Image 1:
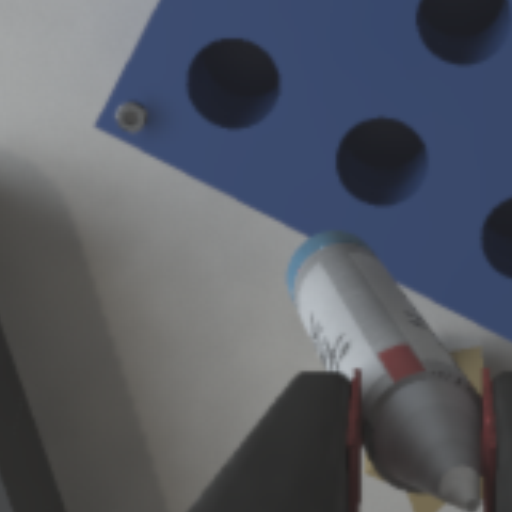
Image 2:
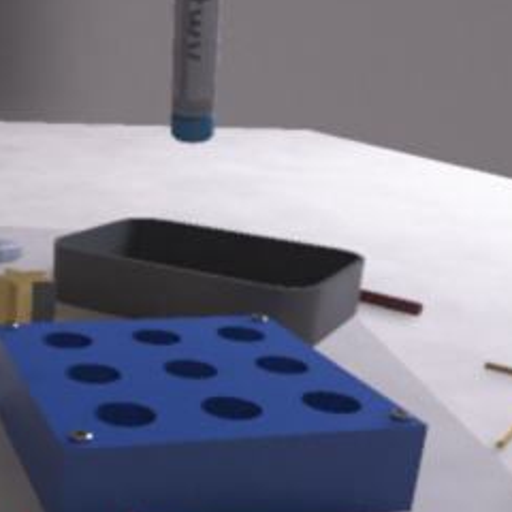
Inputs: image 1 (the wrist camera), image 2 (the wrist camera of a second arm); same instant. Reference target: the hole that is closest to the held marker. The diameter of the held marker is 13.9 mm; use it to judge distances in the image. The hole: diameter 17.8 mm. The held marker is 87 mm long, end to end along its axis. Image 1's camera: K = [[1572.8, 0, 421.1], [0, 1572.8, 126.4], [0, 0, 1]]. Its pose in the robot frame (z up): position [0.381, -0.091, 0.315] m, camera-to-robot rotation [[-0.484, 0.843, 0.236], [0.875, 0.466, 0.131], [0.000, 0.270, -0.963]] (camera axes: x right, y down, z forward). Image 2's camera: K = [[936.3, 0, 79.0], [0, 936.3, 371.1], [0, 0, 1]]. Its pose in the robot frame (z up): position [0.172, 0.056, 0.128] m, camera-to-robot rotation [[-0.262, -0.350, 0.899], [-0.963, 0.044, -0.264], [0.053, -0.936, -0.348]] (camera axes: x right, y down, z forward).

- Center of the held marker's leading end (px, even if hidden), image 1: (332, 274)
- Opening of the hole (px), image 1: (382, 162)
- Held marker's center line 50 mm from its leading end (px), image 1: (396, 381)
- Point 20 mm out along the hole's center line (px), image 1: (379, 194)
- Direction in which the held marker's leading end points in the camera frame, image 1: [-0.21, -0.16, 0.96]
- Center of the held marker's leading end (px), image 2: (192, 137)
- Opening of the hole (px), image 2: (155, 337)
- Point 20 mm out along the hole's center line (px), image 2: (160, 281)
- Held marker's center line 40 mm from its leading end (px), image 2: (197, 7)
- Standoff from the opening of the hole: 0.0677 m
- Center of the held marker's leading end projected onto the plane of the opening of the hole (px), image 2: (173, 336)
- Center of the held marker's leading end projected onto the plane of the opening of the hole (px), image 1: (351, 146)

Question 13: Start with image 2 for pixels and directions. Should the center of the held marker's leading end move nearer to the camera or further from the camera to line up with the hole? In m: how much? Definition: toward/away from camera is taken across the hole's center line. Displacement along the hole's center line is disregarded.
Nearer, 0.0025 m

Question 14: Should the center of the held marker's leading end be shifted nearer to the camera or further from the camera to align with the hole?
Nearer

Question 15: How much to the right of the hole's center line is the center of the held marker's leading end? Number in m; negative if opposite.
0.0061

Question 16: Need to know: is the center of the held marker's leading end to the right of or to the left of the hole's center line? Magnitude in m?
Right, 0.0061 m

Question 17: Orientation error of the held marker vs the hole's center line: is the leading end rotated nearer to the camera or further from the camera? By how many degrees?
Further, 13°

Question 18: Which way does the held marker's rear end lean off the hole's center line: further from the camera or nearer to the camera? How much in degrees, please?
Nearer, 13°
